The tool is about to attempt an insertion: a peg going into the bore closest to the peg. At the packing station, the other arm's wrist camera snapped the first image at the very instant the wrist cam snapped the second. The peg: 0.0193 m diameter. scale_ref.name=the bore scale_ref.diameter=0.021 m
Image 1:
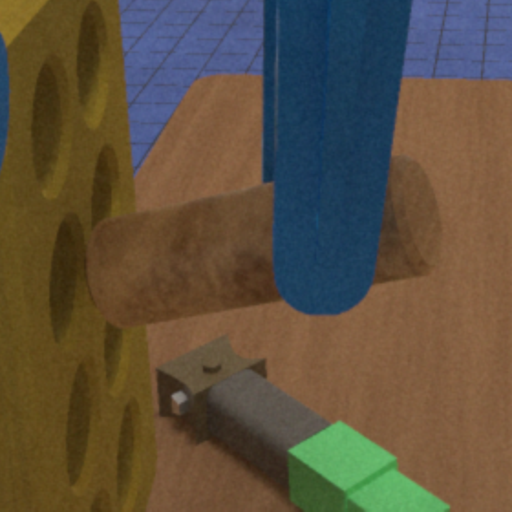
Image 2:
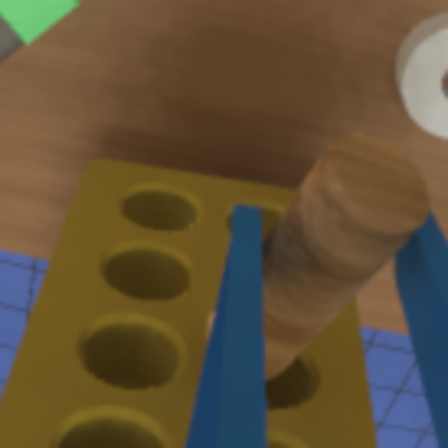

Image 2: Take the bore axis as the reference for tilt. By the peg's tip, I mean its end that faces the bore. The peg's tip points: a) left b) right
a
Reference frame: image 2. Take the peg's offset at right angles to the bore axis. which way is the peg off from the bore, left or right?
left
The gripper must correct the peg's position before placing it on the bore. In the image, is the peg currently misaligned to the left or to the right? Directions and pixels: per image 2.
To the left
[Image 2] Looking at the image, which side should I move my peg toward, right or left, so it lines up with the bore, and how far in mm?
Right, 5.4 mm
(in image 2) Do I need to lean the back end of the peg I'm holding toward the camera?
No.
